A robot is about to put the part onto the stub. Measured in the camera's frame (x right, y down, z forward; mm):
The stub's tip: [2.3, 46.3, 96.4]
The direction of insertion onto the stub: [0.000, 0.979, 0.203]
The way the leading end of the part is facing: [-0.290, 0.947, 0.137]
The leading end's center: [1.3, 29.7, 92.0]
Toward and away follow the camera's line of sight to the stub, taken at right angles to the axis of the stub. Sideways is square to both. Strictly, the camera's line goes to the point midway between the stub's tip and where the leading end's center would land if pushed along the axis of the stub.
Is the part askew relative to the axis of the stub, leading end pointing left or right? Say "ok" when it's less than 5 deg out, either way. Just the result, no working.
left
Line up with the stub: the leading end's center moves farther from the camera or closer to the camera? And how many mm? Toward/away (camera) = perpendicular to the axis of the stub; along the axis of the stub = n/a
1 mm farther
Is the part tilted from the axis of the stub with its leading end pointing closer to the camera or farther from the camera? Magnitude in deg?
4 deg closer
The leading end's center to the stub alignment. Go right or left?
right
